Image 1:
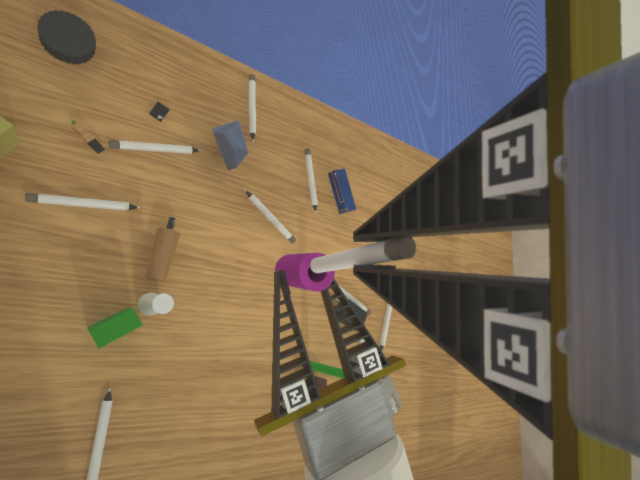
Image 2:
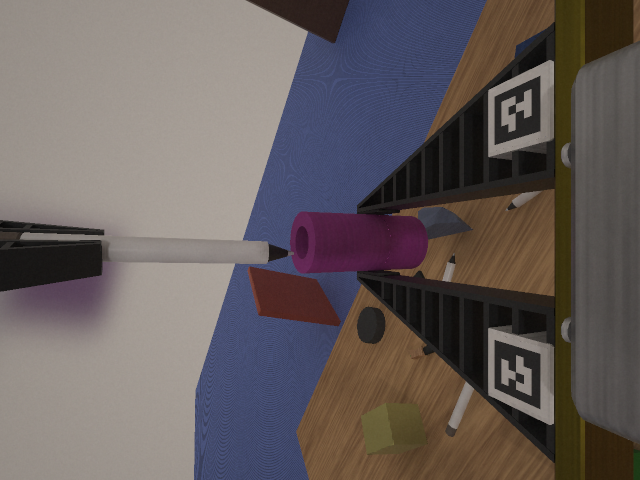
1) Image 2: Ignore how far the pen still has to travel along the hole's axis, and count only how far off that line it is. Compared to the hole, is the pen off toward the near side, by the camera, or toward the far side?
Toward the far side, 5 mm.
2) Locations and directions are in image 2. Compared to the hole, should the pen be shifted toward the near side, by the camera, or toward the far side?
Toward the near side, 5 mm.
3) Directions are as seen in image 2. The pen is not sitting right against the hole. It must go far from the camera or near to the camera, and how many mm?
Near to the camera, by 5 mm.
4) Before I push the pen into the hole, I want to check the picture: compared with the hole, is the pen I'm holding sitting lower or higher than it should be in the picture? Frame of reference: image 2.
lower
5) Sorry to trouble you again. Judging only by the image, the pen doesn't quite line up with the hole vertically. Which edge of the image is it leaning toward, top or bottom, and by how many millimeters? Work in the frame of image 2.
Bottom, 4 mm
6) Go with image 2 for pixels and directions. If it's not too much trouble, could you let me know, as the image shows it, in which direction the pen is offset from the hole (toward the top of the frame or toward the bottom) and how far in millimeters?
Toward the bottom of the frame, 4 mm
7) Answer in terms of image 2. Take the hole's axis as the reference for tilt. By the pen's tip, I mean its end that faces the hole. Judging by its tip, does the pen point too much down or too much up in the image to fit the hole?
down
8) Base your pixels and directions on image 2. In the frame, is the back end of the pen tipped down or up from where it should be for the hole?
up
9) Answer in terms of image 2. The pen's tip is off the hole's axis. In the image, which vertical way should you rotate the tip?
Up
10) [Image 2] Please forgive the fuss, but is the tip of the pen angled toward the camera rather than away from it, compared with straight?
Yes
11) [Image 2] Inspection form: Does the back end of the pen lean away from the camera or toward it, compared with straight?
The back end leans 4.9° away from the camera.
